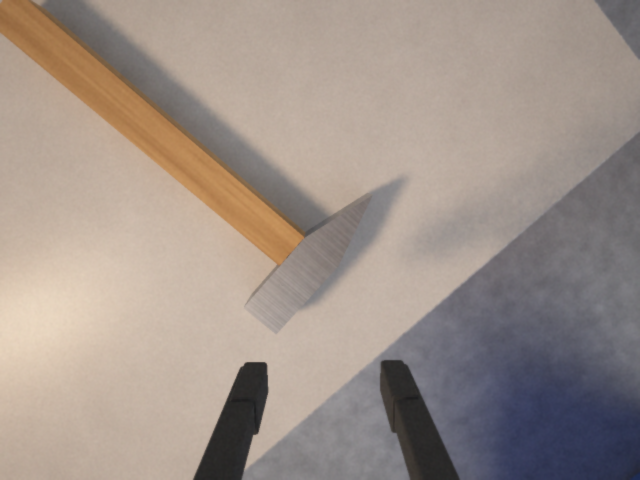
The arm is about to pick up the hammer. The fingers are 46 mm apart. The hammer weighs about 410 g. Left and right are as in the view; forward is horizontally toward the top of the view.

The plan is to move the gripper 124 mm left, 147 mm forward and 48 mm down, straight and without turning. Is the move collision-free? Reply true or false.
true

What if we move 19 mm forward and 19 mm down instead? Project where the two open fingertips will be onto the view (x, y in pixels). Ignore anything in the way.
(273, 316) and (374, 315)

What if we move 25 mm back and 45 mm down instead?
(280, 374) and (365, 373)

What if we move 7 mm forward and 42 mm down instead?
(279, 322) and (367, 320)

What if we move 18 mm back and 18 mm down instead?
(274, 391) and (372, 390)

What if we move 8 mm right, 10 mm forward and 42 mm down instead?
(294, 315) and (383, 314)
